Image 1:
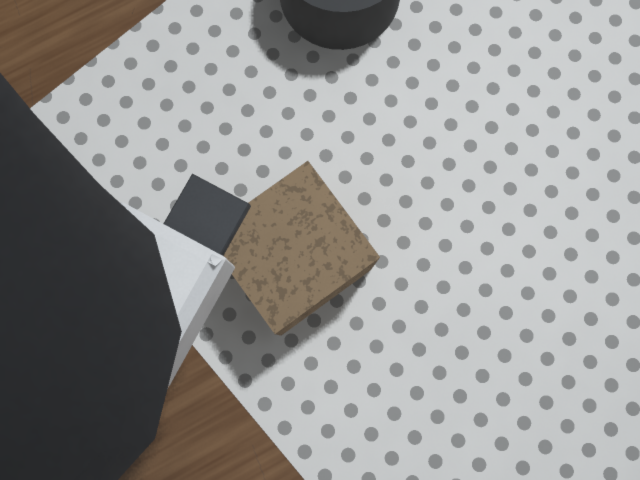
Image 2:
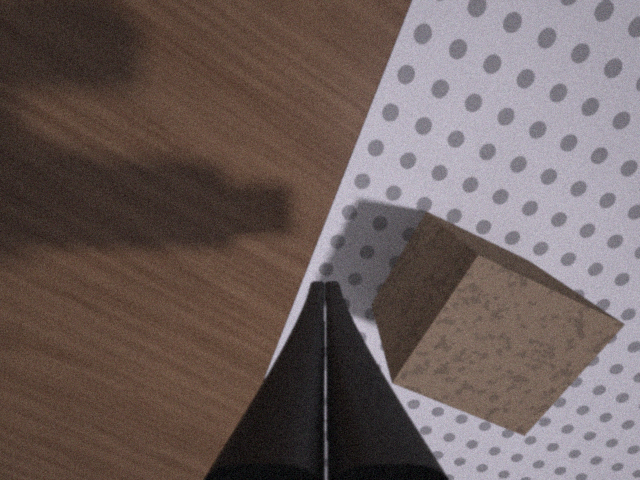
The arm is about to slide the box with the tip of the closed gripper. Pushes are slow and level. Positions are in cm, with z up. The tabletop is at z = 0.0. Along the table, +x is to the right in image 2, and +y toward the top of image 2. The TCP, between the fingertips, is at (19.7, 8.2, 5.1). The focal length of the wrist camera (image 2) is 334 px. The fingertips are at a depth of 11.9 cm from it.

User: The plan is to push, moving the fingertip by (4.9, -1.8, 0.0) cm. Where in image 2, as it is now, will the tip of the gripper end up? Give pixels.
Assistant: (455, 329)

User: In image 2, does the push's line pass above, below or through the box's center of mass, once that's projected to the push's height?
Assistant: Through it

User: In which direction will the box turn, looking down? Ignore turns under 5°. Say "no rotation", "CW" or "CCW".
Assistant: no rotation

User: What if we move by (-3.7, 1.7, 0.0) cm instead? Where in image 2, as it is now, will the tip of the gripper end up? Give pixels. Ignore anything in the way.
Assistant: (217, 239)

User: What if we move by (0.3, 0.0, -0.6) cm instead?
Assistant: (332, 278)

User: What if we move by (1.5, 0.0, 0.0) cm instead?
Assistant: (366, 285)

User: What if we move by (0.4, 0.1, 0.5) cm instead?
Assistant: (337, 290)

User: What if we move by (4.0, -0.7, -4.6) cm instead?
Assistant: (405, 256)

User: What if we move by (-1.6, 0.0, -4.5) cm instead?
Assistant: (291, 243)

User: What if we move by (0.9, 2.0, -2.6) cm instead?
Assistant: (347, 214)

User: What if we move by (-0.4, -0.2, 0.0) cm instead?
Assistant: (313, 290)
